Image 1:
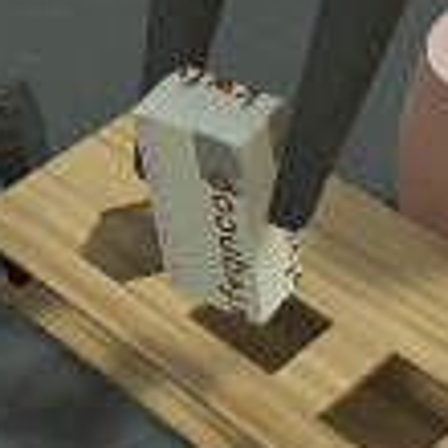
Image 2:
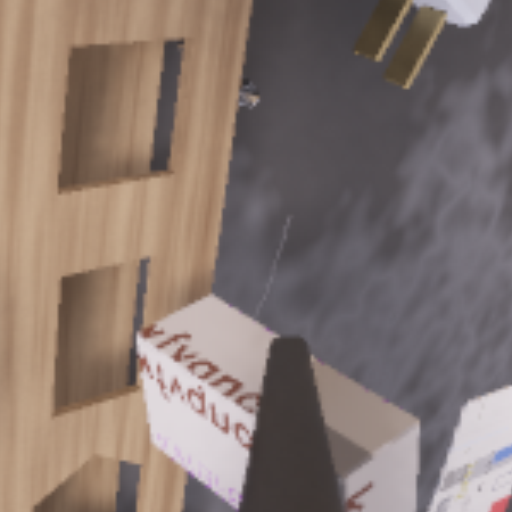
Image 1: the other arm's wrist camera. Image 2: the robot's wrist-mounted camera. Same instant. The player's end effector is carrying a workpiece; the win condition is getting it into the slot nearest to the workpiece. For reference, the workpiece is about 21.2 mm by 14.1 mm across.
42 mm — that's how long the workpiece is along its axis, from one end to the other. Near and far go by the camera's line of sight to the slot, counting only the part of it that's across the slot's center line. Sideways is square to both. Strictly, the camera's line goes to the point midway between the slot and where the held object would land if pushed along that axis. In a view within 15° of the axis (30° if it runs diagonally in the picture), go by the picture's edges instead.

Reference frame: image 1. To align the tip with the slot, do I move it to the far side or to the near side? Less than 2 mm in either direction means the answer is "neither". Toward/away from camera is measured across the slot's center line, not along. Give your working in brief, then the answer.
Image 1: tip at [235, 283], slot at [259, 319]
Image 2: tip at [179, 368], slot at [104, 337]
Let g be the gap along the axis, d the offset away from image 1's camera, and s the offset to the right in image 1
s ≈ -3.3 mm
In image 1 it looks 7.4 mm out along the axis: 0.69 g + 0.72 d + 0.01 s = 7.4
In image 2 it looks -3.3 mm across the axis (down is positive): 0.99 d + 0.13 s = -3.3
Solving: g = 13.8 mm, d = -2.9 mm
So: Far side
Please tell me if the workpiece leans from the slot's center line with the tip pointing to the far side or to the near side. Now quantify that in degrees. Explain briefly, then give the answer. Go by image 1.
If it were straight, the workpiece would be seen about 46° from end-on
It's seen about 45° from end-on
Its tail end leans 46 - 45 = 1° to the near side, so its tip points to the far side
So: 1 degree to the far side
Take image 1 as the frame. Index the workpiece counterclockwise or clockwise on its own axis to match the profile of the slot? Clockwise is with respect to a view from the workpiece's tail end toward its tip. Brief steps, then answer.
Across its tip, its midline runs from [192, 266] to [280, 302]
Matched to the slot, that would run from [200, 259] to [272, 309]
So it's rolled about 13° counterclockwise
So: Clockwise
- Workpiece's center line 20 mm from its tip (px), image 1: [223, 205]
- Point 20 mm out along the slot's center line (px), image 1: [246, 246]
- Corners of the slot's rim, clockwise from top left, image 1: [184, 315], [249, 266], [336, 322], [271, 376]
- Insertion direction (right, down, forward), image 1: [0.06, 0.63, 0.78]
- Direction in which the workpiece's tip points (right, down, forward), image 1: [0.02, 0.62, 0.78]
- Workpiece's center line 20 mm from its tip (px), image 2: [267, 430]
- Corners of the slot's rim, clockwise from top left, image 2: [60, 276], [157, 254], [142, 389], [51, 418]
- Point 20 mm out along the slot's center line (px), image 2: [182, 397]
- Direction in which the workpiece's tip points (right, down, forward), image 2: [-0.67, -0.29, 0.68]
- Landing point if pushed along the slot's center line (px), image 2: [126, 329]
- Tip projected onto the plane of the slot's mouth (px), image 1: [245, 332]
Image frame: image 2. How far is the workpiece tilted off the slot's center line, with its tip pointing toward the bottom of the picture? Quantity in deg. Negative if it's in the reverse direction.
1
